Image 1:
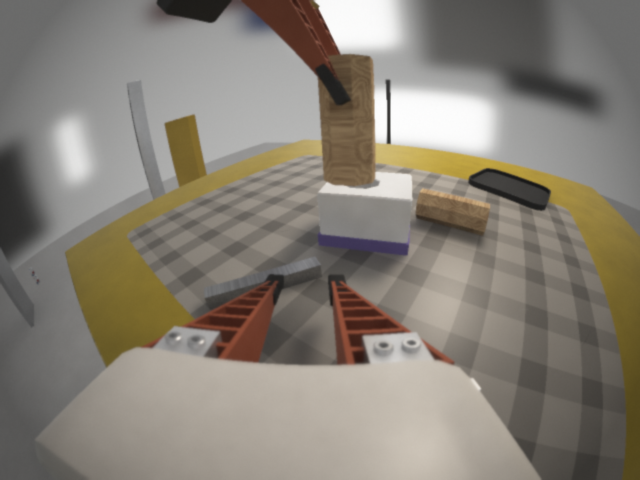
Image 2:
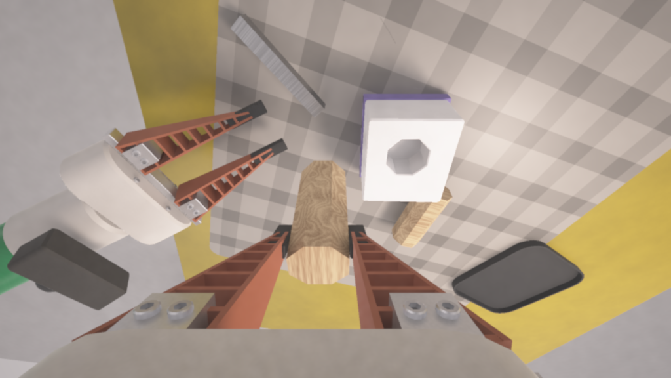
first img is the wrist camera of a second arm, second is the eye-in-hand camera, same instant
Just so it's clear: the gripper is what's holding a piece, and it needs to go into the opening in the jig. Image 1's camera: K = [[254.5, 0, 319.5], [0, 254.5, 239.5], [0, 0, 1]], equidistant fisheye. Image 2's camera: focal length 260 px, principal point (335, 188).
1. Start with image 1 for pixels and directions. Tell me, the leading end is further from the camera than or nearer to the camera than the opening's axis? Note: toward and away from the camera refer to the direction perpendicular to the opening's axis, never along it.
nearer
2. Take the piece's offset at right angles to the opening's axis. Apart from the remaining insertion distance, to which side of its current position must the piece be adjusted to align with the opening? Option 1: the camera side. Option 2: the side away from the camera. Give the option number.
2
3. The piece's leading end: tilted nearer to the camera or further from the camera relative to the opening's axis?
nearer
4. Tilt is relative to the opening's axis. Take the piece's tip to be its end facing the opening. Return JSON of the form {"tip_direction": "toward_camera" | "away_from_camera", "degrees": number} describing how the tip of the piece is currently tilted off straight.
{"tip_direction": "toward_camera", "degrees": 3}
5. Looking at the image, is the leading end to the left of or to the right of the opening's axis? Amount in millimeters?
9.0 mm left
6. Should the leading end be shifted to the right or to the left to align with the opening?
right
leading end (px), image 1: (349, 178)
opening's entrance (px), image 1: (361, 182)
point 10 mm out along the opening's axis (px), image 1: (361, 172)
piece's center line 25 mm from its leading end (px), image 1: (349, 142)
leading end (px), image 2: (323, 178)
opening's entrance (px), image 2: (407, 158)
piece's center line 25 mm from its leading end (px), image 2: (322, 199)
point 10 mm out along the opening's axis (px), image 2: (409, 164)
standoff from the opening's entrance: 25.7 mm
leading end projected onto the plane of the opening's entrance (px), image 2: (326, 161)
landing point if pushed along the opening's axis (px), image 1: (350, 212)
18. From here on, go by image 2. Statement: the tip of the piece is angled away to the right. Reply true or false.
false
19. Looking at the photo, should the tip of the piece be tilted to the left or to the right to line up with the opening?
To the right.
